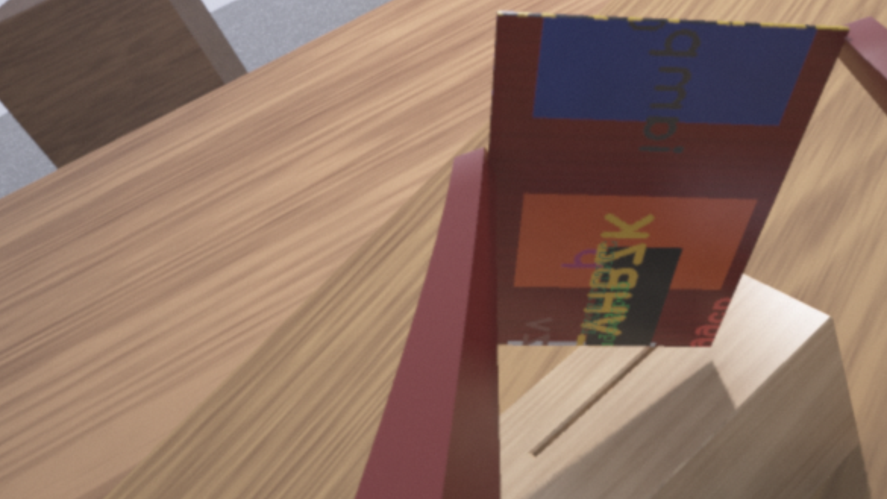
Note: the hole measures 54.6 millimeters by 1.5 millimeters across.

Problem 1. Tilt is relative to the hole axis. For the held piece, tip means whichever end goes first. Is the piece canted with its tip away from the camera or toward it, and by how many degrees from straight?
Tip away from the camera, 16.9°

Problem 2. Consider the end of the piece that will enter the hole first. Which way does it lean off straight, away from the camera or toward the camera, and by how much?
Away from the camera, 16.9°

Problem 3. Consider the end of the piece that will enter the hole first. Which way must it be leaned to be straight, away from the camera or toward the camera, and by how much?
Toward the camera, 16.9°

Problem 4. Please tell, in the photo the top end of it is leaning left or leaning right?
right

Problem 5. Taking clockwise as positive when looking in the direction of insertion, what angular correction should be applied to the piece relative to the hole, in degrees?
-34.5°

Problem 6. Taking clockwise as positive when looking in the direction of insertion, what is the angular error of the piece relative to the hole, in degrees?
34.5°

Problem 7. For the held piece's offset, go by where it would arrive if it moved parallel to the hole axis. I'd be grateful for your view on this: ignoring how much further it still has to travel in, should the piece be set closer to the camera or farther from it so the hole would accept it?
farther

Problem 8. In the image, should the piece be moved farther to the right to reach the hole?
Yes
